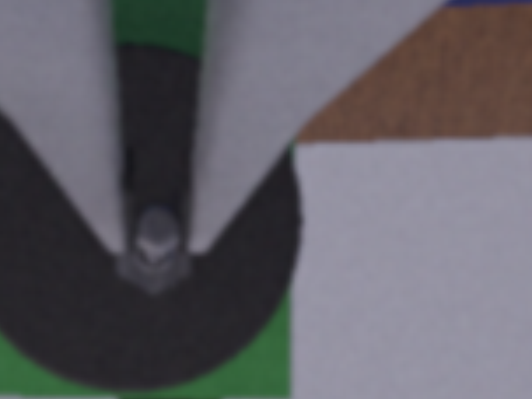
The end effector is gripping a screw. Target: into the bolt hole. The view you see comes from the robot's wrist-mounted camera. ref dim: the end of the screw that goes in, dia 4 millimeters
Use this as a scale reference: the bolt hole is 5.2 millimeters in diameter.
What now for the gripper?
It's lined up and straight, so slide it straight in.
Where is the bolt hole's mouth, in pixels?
(153, 251)
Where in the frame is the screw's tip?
(154, 249)
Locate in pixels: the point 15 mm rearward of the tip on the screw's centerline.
(156, 237)
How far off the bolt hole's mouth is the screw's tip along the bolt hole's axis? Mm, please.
Hard to tell when looking along the axis: roughly 0 to 7 mm. A look from the side would settle it.
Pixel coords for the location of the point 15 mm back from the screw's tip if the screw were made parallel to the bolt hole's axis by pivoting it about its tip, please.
(156, 237)
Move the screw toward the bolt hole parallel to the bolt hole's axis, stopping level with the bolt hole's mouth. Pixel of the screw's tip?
(153, 251)
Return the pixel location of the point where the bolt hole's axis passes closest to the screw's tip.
(154, 249)
